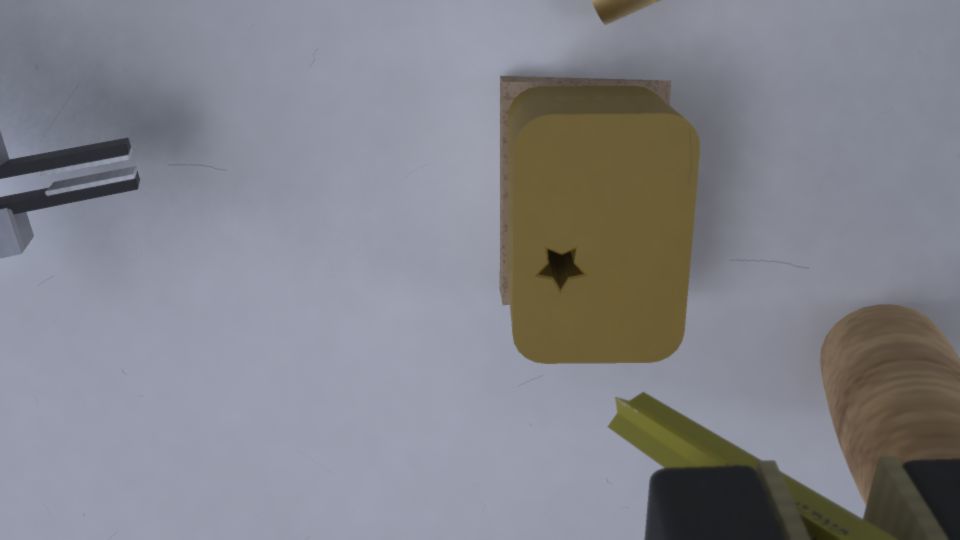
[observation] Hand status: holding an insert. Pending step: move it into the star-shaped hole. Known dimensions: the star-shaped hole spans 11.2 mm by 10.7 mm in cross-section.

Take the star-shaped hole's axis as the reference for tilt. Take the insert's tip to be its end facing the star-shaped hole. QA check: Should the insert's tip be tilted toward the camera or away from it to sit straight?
The tip should be tilted 6° toward the camera.
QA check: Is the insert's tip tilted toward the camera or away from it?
The tip is tilted 6° away from the camera.
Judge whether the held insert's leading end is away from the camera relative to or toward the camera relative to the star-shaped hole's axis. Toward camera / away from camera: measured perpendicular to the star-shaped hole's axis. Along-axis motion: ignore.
away
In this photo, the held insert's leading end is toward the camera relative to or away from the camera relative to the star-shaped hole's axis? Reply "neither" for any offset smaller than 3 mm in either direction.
away
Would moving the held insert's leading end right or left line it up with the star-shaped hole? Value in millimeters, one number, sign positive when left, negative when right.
4.8
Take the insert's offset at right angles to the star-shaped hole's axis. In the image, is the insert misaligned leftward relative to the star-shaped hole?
No
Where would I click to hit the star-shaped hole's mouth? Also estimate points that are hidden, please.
[561, 267]
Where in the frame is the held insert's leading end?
[628, 414]
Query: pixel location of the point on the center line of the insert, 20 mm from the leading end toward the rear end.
[689, 453]
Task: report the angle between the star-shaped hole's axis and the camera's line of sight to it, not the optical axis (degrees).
21
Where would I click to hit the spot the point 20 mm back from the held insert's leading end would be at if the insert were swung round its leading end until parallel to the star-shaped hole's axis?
[650, 480]
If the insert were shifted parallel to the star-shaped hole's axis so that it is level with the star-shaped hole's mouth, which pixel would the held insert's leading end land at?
[587, 286]
